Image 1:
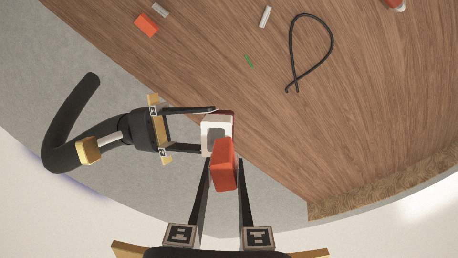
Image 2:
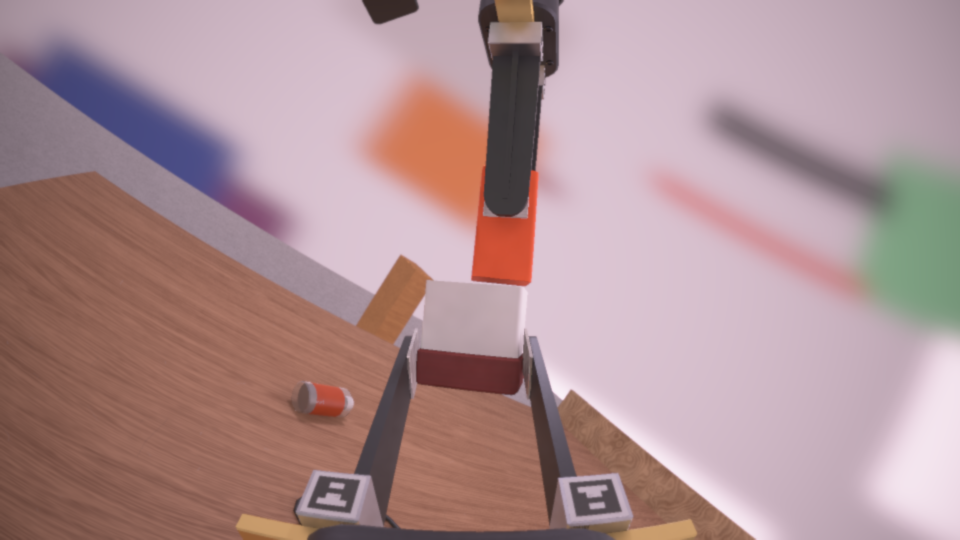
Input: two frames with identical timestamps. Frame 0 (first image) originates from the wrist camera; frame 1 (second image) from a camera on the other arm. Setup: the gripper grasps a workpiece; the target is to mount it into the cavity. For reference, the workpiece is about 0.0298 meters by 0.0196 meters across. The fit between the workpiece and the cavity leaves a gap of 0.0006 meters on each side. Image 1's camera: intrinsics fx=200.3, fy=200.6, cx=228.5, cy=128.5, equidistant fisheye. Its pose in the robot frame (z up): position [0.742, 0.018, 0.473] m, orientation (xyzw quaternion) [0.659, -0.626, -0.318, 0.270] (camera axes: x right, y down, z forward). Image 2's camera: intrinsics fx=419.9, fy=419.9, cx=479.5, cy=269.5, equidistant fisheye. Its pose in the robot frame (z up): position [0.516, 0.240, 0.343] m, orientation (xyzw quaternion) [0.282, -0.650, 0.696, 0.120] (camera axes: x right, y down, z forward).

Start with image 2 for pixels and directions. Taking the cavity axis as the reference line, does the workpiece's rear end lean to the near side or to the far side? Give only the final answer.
Far side
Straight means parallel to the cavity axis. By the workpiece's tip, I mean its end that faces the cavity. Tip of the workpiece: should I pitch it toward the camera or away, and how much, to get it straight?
Away, 3°
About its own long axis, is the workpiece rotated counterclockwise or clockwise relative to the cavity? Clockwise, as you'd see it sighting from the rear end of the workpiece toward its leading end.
Counterclockwise
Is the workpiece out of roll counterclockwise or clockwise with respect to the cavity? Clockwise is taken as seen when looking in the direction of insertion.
Counterclockwise
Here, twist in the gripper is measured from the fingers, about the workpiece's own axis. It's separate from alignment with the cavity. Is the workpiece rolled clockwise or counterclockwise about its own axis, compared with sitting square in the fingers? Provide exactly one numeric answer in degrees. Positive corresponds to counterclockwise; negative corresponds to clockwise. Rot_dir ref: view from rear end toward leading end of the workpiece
+12
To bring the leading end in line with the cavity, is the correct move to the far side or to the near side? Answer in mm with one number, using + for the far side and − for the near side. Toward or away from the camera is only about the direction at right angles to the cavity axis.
-9.8
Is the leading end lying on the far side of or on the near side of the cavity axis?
Far side
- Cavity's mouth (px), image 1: (215, 140)
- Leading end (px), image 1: (225, 149)
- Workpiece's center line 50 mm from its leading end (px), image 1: (223, 173)
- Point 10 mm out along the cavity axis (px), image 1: (214, 144)
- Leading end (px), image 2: (500, 281)
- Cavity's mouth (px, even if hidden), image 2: (479, 286)
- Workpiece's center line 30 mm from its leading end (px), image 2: (505, 224)
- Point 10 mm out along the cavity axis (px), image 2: (481, 266)
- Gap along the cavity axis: 4.1 mm
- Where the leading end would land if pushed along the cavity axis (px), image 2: (499, 289)
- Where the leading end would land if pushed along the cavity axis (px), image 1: (225, 147)
